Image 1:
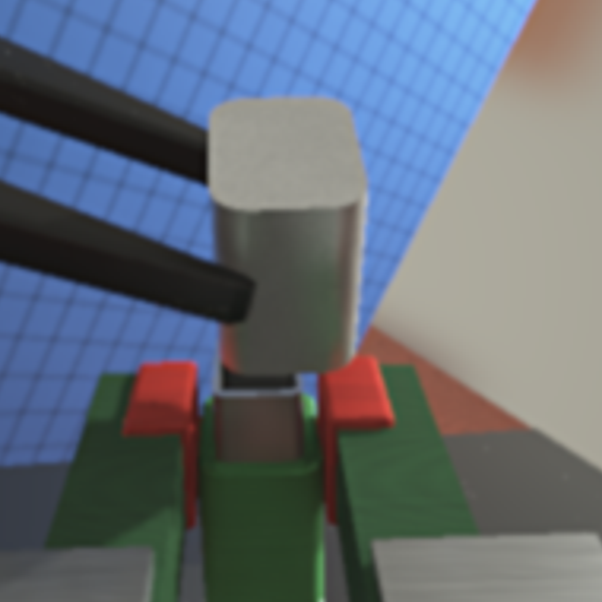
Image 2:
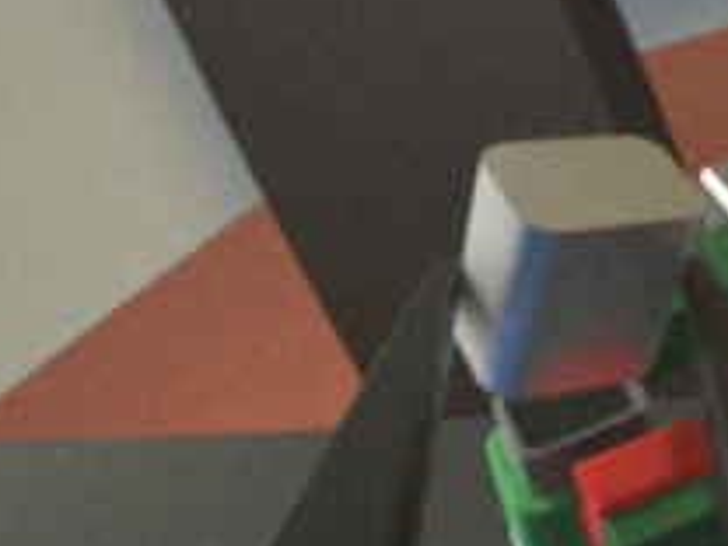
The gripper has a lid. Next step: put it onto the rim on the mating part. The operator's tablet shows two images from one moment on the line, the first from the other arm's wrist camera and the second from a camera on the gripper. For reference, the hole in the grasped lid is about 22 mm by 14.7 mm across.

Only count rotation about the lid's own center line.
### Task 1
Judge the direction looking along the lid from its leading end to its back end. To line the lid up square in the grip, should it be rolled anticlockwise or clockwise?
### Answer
Anticlockwise
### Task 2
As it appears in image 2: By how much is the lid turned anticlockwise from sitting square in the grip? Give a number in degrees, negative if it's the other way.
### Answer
+24
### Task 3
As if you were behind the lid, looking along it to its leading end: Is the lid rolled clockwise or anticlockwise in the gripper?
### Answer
Anticlockwise
